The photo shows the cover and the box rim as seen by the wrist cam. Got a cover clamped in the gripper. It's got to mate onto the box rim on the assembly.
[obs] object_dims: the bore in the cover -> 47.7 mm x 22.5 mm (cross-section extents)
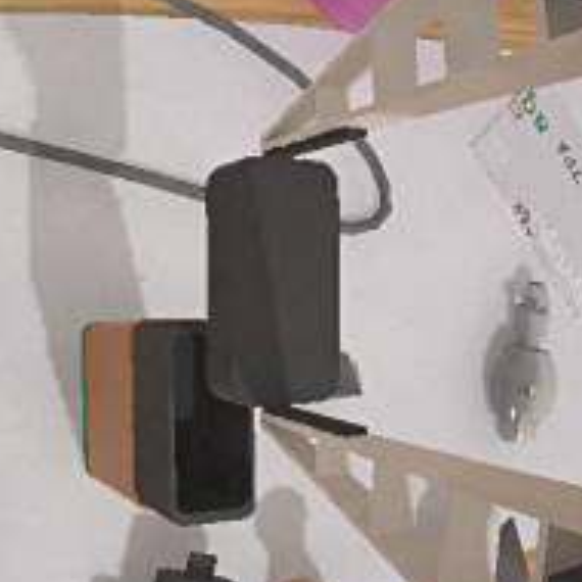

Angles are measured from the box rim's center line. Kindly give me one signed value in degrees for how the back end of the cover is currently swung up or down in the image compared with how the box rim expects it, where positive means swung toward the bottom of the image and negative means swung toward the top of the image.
+4°

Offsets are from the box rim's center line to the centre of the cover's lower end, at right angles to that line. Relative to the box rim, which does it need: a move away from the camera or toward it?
toward

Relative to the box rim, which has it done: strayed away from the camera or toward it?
away

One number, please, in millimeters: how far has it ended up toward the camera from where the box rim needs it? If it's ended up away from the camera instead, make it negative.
-6 mm

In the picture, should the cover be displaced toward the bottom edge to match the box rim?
Yes
